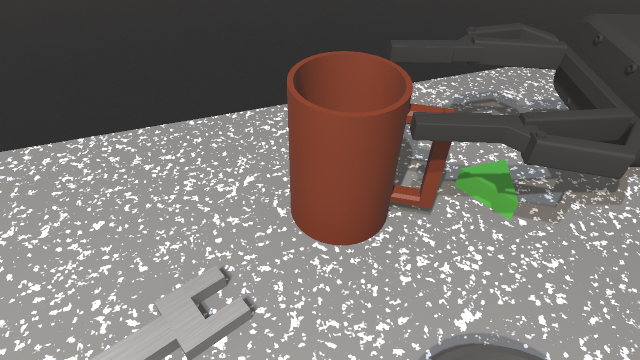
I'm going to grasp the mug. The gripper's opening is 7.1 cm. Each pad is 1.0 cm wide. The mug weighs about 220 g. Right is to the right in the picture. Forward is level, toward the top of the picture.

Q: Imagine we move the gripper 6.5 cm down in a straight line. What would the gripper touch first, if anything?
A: Nothing
